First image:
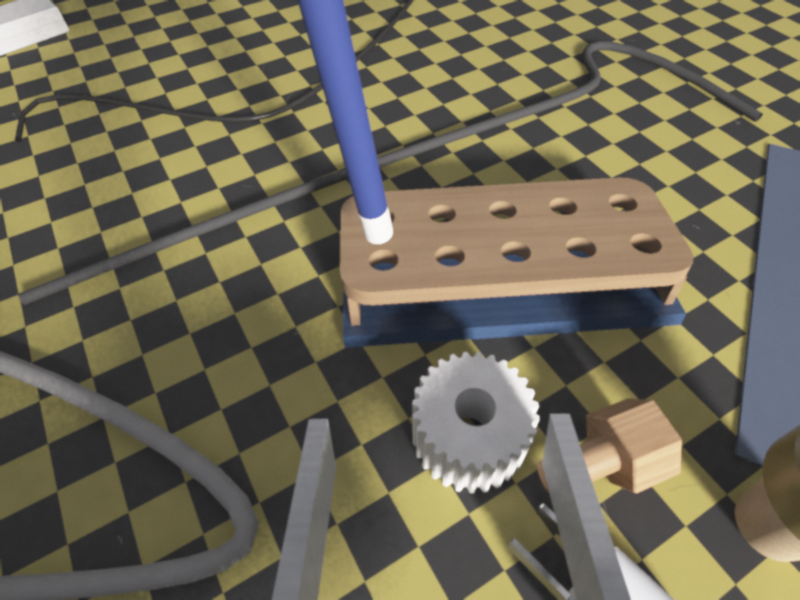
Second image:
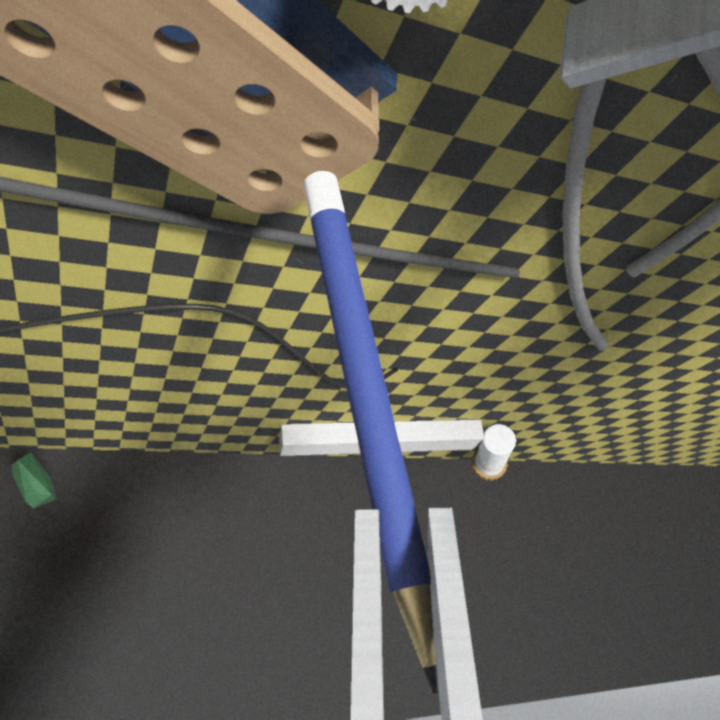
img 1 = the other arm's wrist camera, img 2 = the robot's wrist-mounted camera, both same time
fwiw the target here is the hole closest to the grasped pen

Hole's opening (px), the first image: (383, 260)
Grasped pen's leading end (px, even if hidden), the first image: (379, 234)
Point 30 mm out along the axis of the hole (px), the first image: (378, 189)
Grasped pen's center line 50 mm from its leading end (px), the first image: (347, 109)
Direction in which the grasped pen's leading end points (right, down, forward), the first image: [0.12, 0.54, 0.83]
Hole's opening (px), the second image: (319, 144)
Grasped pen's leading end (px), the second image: (319, 180)
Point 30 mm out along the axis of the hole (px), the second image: (318, 236)
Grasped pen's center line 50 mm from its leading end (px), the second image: (355, 342)
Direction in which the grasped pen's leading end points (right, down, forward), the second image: [-0.20, -0.90, 0.38]
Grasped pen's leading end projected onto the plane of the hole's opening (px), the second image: (319, 147)
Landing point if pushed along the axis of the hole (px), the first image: (380, 258)
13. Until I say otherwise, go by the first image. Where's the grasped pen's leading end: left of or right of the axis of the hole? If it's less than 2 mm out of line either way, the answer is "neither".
neither
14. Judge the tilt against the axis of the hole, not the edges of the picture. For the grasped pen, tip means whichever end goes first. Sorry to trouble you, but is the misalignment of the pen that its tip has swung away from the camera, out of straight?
Yes
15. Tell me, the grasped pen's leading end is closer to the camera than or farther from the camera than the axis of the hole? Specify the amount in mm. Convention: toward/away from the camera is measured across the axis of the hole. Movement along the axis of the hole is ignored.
Farther, 0.9 mm
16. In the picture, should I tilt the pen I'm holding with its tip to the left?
Yes
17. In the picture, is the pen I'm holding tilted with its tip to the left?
No
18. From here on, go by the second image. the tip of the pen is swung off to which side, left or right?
left
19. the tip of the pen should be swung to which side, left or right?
right
